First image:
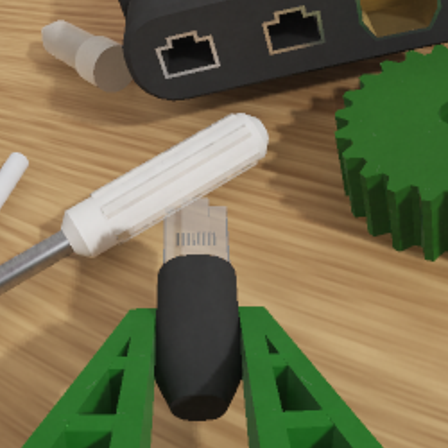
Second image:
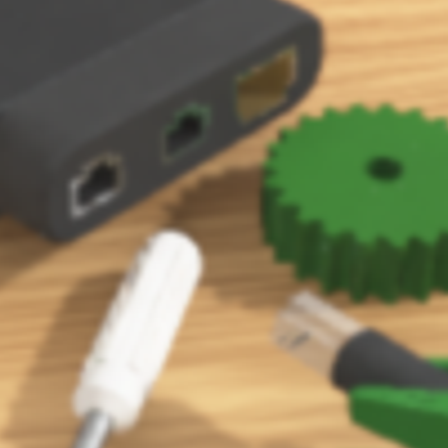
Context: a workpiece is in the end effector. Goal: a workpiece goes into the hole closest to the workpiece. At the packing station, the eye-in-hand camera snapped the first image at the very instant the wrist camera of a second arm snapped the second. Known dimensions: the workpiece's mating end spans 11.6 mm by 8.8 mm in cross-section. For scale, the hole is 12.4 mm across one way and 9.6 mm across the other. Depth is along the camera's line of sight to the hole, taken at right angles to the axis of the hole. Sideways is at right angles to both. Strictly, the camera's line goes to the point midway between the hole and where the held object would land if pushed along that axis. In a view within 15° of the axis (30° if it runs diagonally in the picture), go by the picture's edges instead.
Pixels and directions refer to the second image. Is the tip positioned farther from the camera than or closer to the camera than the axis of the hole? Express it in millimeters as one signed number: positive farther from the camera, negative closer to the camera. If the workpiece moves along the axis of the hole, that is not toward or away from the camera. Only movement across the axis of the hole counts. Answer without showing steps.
3

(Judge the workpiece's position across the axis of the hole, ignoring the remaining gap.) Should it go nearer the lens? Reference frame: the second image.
Yes

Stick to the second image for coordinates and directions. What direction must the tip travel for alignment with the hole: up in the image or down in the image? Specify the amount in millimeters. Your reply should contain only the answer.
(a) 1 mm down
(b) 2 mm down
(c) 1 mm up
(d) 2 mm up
d

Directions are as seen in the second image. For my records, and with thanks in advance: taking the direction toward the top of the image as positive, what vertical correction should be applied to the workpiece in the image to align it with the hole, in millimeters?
+2 mm

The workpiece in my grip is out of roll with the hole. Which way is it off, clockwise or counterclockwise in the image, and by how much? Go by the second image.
Clockwise, by 14°.

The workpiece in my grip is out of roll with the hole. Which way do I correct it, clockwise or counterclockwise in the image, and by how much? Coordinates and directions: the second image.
Counterclockwise, by 14°.

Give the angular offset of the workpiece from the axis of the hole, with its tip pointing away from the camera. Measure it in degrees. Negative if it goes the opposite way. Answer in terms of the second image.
0

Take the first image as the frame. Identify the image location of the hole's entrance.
(188, 57)

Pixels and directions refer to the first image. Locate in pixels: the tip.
(195, 218)

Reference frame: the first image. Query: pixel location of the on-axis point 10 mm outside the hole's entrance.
(188, 78)

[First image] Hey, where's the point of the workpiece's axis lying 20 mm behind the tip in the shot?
(197, 298)

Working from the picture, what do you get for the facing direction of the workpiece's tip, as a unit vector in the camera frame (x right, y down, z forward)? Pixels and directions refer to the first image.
[0.00, -0.63, 0.77]

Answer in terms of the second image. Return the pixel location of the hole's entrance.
(98, 185)

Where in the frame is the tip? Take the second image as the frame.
(291, 318)

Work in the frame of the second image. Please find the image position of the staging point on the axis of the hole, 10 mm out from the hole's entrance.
(130, 205)

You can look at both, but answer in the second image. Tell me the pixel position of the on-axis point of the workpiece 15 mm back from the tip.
(351, 356)

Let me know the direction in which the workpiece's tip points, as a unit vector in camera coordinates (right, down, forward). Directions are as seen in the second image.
[-0.72, -0.42, 0.56]

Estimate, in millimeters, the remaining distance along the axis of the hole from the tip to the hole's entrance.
55 mm

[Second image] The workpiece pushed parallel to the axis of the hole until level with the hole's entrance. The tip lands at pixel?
(99, 198)

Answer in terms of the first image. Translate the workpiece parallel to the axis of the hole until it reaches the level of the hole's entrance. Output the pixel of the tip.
(192, 69)

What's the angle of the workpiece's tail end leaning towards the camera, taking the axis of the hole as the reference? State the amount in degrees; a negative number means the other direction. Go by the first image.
0
